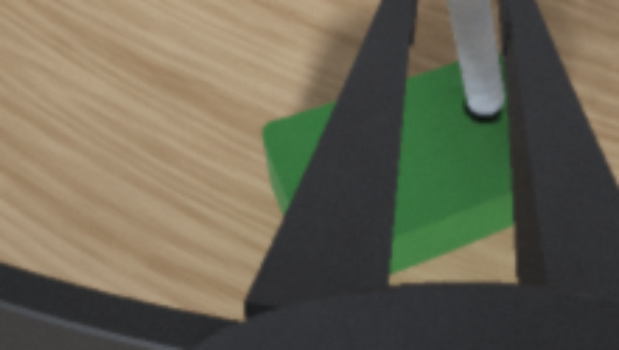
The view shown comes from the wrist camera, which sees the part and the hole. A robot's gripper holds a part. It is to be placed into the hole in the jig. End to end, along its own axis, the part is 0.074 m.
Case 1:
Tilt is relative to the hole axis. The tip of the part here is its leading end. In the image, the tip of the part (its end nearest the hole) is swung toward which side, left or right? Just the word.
right
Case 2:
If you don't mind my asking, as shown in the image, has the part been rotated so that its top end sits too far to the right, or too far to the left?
Its top end sits 14° too far to the left.
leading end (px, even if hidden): (486, 100)
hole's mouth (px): (484, 105)
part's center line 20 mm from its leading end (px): (478, 56)
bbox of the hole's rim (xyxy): [466, 90, 502, 121]
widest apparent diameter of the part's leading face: 30 px
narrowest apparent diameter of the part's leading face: 24 px
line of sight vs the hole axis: 30 degrees
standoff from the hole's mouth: 3.0 mm
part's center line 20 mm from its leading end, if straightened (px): (497, 60)
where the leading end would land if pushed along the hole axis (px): (484, 105)
